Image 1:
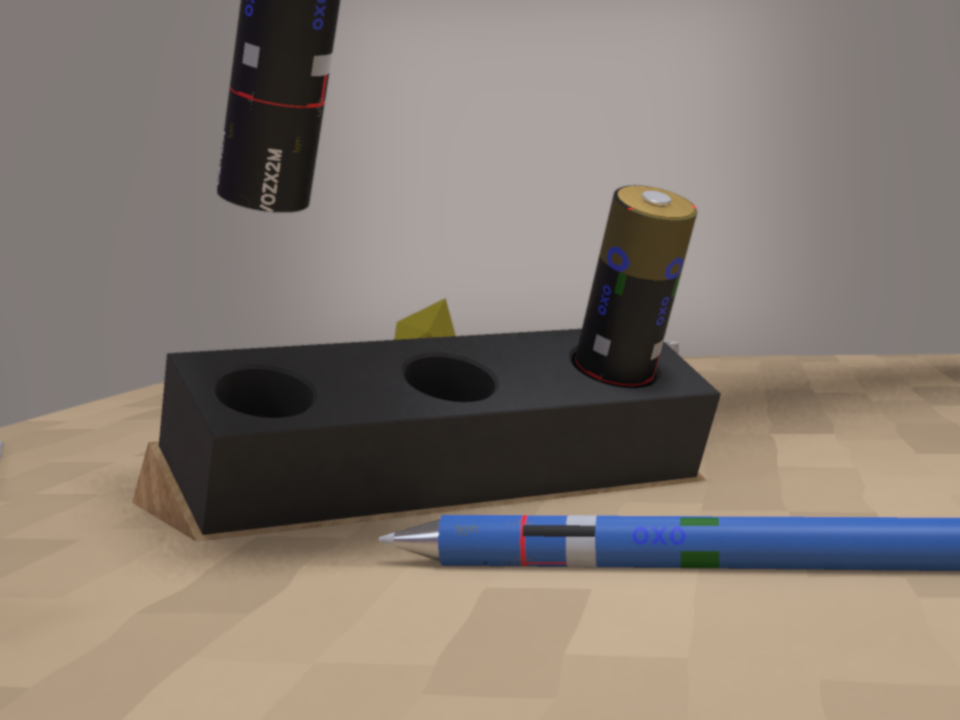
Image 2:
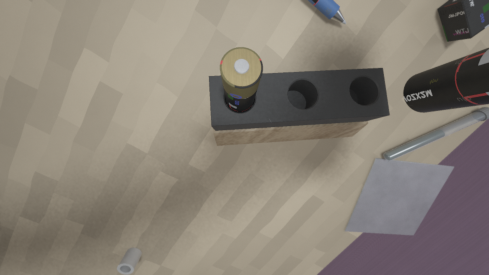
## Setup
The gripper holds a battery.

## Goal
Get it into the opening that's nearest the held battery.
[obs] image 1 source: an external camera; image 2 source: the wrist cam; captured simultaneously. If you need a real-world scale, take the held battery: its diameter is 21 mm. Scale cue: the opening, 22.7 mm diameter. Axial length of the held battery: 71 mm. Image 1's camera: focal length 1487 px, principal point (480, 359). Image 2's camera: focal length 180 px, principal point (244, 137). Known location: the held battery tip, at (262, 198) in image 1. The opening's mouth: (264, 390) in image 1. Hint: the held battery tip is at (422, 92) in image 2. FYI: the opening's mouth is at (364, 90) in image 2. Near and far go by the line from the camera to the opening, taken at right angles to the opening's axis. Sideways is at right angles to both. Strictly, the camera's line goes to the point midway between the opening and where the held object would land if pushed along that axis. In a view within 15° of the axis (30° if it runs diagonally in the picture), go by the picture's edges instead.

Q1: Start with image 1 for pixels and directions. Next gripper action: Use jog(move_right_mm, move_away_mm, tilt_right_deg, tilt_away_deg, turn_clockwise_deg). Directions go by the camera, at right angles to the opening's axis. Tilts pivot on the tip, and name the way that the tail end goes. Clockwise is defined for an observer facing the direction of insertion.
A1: jog(5.7, -15.0, -1, -6, 0)
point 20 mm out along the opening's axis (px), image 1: (274, 313)
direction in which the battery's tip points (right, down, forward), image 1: [-0.19, 0.92, 0.35]
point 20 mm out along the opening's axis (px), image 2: (386, 79)
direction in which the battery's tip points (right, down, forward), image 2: [0.01, -0.01, 1.00]
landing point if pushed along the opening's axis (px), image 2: (367, 111)
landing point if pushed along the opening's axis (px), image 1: (244, 356)
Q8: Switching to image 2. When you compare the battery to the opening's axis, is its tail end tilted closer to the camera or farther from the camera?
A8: closer
